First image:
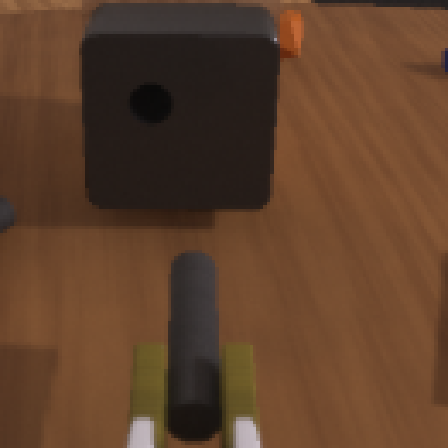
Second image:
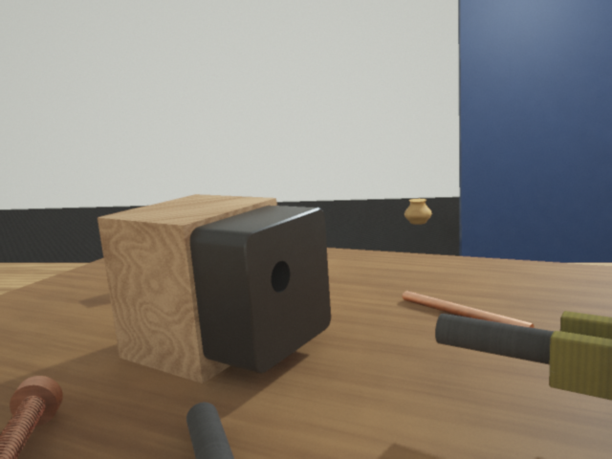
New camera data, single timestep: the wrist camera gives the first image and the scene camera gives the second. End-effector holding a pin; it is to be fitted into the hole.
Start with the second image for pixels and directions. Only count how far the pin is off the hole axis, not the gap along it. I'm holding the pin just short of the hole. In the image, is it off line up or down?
down
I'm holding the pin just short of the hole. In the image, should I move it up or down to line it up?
up
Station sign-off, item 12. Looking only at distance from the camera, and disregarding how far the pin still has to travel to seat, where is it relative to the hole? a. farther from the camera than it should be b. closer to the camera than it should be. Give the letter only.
a
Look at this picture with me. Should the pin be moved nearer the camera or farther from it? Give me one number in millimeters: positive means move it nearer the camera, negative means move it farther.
+16.2 mm
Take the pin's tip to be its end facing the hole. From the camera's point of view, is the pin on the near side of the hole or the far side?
The far side.
